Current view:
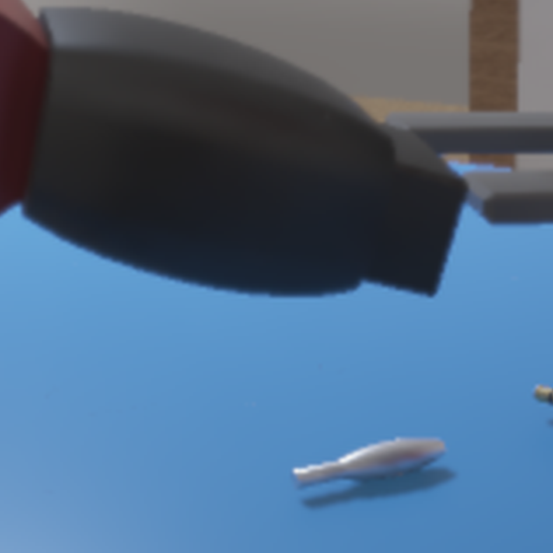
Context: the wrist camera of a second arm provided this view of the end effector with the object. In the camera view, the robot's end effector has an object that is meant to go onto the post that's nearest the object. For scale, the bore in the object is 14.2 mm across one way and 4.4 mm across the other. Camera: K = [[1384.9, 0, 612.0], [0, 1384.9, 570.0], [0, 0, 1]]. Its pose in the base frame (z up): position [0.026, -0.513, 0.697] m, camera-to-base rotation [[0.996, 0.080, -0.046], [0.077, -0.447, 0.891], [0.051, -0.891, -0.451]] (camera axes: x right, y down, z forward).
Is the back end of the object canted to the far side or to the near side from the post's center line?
near side

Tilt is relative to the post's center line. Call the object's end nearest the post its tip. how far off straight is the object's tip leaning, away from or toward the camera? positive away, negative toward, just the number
+8°

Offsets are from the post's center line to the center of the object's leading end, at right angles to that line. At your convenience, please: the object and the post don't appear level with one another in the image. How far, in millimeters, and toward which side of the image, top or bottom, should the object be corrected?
Toward the top, 1 mm

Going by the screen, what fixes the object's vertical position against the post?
Bring it higher

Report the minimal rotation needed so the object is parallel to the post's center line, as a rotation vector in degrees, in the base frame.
[7, -15, -4]

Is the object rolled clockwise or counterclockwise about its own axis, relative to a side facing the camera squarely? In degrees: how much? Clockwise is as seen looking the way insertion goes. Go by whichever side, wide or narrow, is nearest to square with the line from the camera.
clockwise, 12°

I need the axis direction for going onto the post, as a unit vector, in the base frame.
[0.91, 0.42, 0.00]

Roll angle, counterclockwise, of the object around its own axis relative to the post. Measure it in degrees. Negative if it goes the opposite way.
-3

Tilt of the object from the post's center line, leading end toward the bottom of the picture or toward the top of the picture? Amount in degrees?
down, 15°

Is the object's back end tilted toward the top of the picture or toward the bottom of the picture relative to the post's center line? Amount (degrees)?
up, 15°

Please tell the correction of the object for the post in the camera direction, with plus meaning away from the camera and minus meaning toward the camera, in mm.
+3 mm

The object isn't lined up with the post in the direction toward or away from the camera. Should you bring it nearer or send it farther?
Farther

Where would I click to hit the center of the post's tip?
(470, 198)

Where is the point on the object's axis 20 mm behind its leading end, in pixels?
(245, 165)

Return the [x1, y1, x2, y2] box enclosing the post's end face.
[457, 178, 483, 218]

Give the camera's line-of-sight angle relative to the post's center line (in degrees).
75°

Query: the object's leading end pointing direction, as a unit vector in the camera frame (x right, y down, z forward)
[0.86, 0.11, 0.50]

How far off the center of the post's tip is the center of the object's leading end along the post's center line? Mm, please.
6 mm

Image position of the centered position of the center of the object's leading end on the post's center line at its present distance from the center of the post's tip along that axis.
(417, 199)

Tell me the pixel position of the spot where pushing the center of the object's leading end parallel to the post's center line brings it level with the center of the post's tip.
(477, 210)

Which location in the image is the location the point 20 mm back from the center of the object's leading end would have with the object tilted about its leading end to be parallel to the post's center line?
(239, 217)
